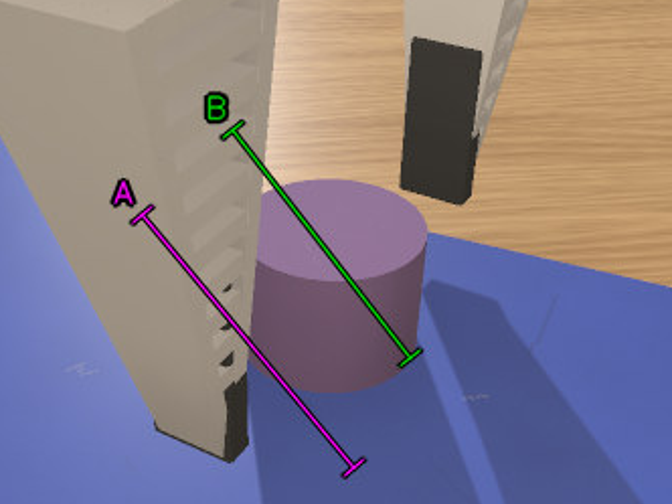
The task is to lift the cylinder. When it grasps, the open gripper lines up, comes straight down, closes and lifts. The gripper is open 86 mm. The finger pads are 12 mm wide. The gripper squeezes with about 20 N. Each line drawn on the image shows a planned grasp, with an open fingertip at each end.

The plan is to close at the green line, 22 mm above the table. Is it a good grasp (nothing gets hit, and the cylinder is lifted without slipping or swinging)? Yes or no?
Yes
